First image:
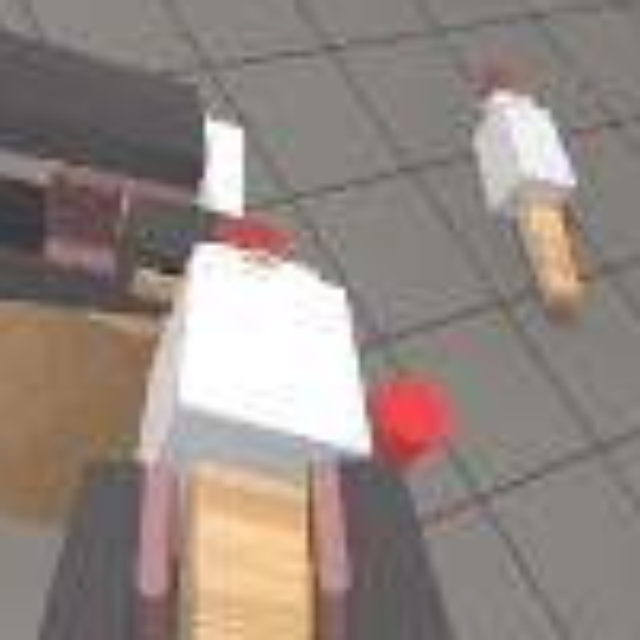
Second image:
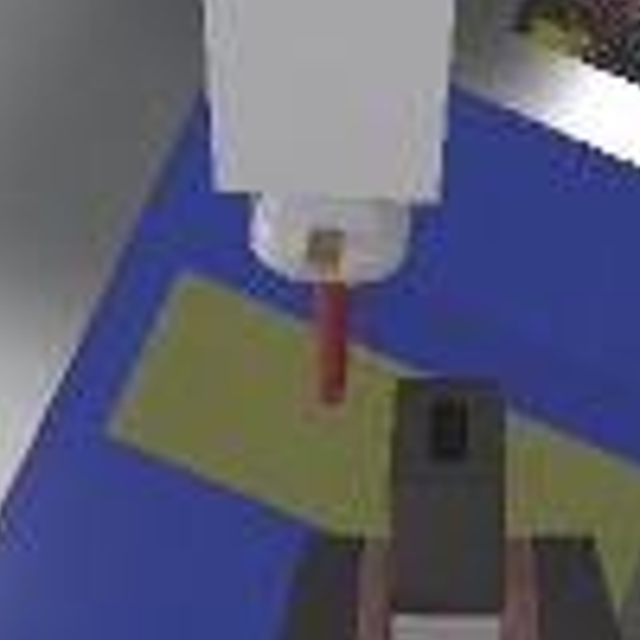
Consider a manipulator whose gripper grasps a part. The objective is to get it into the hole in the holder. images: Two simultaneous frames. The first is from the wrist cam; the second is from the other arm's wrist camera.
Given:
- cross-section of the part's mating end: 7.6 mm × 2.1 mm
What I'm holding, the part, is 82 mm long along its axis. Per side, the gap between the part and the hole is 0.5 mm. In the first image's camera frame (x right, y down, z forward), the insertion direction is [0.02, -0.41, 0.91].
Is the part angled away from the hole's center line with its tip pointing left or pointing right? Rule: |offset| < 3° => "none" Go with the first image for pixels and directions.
none

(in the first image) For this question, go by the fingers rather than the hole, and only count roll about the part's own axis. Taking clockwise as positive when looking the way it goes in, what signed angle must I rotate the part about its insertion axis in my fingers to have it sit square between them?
-18°

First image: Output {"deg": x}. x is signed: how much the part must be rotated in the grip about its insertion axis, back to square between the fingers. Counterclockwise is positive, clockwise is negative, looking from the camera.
{"deg": 18}

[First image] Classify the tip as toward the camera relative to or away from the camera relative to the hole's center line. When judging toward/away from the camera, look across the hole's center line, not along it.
toward

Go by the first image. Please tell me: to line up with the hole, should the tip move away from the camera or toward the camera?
away

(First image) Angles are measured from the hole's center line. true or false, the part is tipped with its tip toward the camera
true

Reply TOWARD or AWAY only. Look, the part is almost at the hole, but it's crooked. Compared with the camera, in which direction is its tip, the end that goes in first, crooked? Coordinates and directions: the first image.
TOWARD
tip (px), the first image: (246, 227)
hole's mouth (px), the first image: (176, 282)
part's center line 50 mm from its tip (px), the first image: (244, 518)
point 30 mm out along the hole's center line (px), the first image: (167, 431)
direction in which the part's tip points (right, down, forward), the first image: [0.03, -0.45, 0.89]
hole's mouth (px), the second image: (448, 430)
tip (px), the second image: (332, 383)
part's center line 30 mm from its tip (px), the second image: (339, 34)
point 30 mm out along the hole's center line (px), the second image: (447, 70)
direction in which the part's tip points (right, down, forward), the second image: [-0.05, 0.89, 0.45]
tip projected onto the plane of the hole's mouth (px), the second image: (333, 387)
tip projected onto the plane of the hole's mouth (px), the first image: (246, 226)
